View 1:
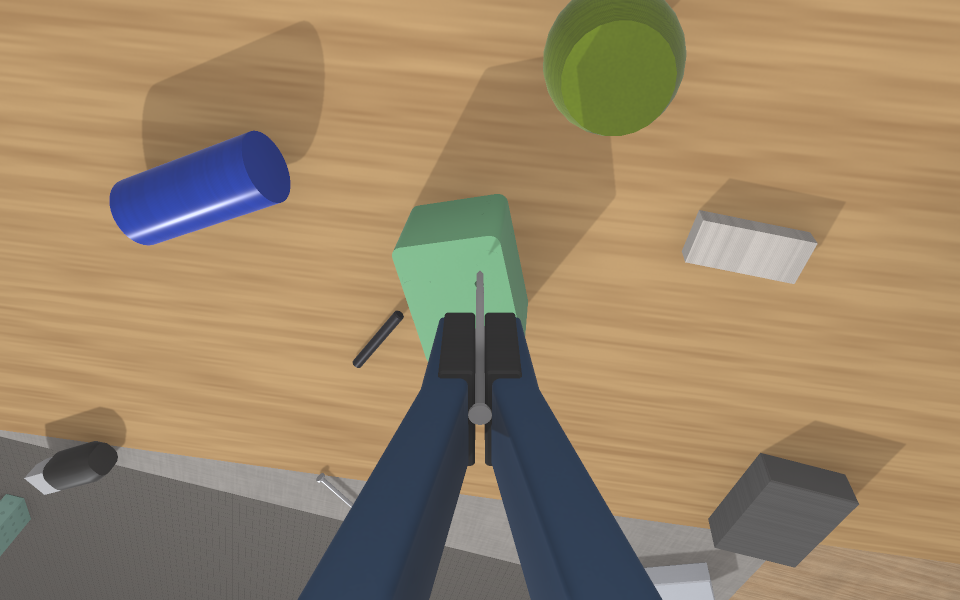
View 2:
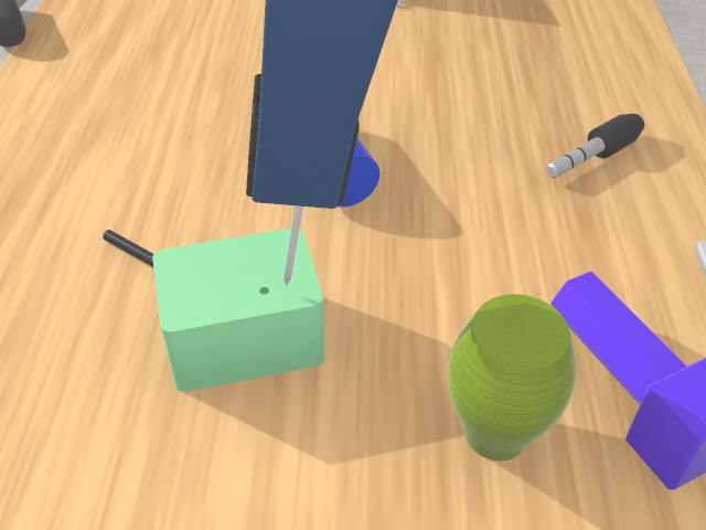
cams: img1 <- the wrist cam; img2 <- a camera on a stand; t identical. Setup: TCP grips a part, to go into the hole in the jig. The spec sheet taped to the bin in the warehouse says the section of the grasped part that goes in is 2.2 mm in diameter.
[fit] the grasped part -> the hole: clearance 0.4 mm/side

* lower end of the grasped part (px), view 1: (480, 270)
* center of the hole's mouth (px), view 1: (479, 284)
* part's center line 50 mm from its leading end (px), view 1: (480, 357)
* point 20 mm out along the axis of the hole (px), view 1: (471, 321)
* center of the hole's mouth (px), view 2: (264, 290)
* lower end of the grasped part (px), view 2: (286, 285)
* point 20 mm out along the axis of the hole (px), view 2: (259, 242)
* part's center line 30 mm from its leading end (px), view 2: (296, 219)
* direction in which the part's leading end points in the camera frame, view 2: [-0.16, 0.61, 0.78]
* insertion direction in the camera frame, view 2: [-0.01, 0.70, 0.71]
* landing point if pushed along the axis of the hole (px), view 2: (286, 291)
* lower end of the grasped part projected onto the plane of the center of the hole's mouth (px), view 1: (480, 266)
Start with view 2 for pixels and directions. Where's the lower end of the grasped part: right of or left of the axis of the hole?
right
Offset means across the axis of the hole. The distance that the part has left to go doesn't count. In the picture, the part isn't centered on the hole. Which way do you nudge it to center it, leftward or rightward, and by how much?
Leftward, 6.7 mm
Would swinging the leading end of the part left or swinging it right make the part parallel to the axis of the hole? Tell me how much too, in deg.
right, 8°
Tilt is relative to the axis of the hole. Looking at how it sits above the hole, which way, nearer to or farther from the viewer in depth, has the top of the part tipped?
Toward the viewer
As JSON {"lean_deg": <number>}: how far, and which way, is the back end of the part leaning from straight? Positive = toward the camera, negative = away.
{"lean_deg": 7}
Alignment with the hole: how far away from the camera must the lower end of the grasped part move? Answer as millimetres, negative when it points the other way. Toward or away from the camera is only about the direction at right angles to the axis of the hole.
1.2
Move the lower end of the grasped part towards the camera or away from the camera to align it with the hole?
away
